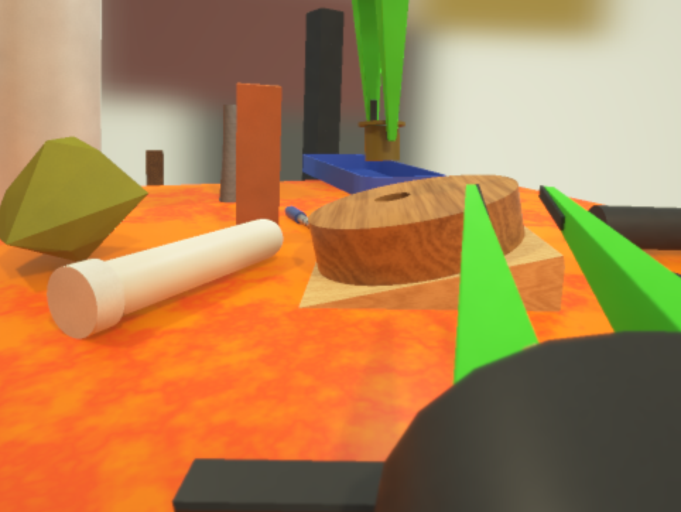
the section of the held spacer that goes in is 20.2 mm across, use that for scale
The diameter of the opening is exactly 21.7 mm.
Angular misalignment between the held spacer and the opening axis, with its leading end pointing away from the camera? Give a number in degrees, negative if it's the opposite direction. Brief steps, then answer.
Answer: If it were straight, the held spacer would be seen about 84° from end-on
It's seen about 91° from end-on
Its back end leans 91 - 84 = 7° further from the camera, so its leading end points nearer to the camera
Final answer: -7
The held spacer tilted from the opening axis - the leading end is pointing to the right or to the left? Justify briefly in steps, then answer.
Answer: Leading end at [382, 160]
20 mm back along its center line: [381, 126]
If it were straight, that would be at [376, 126]
The difference has a component of 5.5 px to the right
At about 1.74 px/mm, that's 5.5 / 1.74 = 3.2 mm
Its back end leans asin(3.2 / 20) = 9° that way, so its leading end points to the left
Final answer: left
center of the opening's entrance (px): [392, 197]
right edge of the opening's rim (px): [410, 193]
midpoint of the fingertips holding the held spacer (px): [382, 142]
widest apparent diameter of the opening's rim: 37 px
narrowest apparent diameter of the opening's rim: 7 px
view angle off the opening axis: 79°
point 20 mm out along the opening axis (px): [386, 163]
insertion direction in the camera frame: [0.16, 0.97, 0.16]
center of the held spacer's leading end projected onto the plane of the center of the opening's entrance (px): [389, 198]
